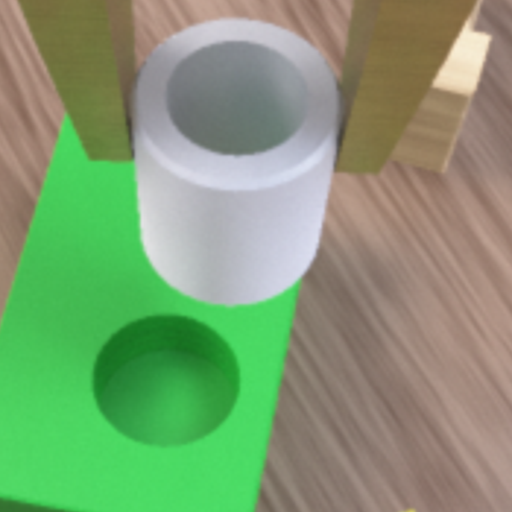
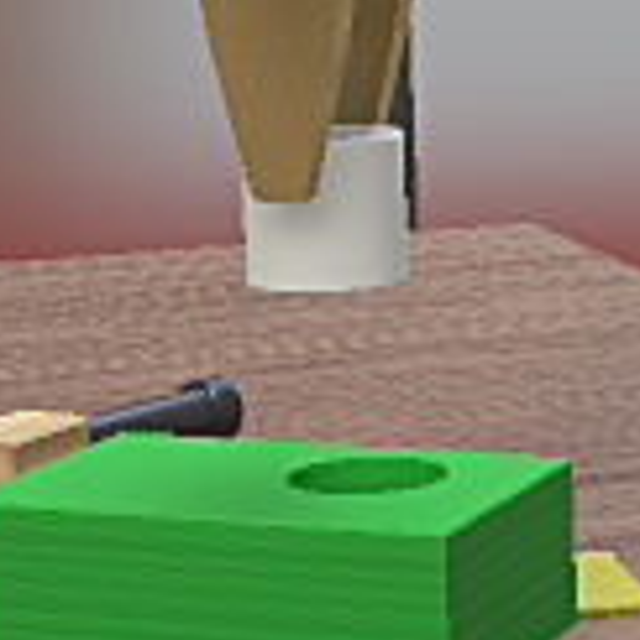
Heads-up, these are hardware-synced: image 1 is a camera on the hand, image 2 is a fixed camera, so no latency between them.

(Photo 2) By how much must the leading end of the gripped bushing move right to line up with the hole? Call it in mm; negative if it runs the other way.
+6
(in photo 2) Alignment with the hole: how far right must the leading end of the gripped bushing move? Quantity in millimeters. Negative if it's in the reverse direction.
+6
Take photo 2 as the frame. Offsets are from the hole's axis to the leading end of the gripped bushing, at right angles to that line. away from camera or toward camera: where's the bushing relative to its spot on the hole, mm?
away from camera, 14 mm
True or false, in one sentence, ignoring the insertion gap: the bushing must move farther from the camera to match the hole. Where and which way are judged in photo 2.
False, it must not move farther from the camera.
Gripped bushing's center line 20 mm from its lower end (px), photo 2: (323, 174)
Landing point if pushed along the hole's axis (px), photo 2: (335, 460)
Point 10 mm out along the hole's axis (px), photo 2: (365, 422)
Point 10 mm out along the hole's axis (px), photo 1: (164, 353)
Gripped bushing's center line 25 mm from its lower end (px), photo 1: (236, 113)
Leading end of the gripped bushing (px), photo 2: (328, 278)
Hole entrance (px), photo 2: (367, 475)
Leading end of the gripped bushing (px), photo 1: (230, 228)
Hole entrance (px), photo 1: (166, 378)
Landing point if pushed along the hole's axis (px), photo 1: (224, 339)
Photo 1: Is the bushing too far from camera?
Yes
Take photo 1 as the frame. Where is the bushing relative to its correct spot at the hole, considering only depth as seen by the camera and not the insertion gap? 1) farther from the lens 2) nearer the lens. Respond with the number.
1
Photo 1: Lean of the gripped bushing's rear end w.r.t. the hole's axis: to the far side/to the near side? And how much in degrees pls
0 degrees
